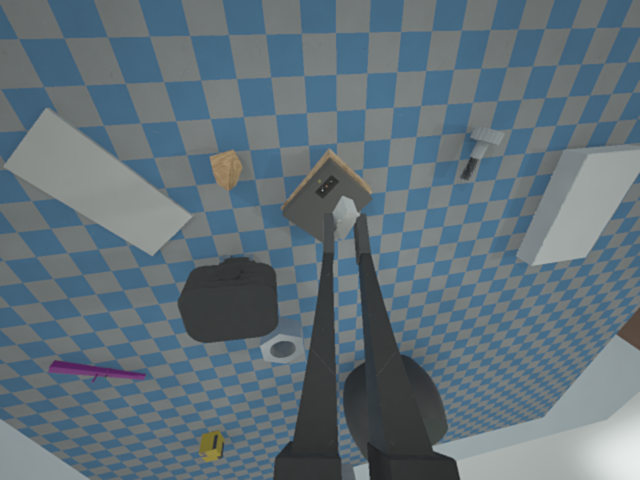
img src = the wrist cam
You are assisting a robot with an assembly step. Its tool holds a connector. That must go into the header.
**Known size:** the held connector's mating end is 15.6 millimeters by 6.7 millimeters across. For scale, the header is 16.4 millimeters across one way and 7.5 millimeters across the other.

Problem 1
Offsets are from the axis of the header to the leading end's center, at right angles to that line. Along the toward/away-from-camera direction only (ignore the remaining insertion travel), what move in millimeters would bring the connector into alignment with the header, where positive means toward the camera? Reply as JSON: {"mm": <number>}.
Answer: {"mm": 2}
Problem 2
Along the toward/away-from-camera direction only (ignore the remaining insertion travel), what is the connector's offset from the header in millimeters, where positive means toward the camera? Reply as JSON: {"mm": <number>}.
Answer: {"mm": -2}
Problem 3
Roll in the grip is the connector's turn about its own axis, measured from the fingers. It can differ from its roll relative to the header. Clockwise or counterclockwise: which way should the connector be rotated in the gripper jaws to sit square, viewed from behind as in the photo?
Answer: Counterclockwise
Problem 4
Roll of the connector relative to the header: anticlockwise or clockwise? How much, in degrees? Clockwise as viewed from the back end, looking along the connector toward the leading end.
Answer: Anticlockwise, 17°
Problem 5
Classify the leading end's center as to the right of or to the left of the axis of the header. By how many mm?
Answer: Right, 5 mm
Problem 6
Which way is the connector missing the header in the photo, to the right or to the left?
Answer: It's missing it to the right.
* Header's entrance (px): (326, 187)
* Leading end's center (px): (340, 208)
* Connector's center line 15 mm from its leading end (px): (344, 223)
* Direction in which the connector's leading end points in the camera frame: [-0.07, -0.61, 0.79]
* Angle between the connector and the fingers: 18°
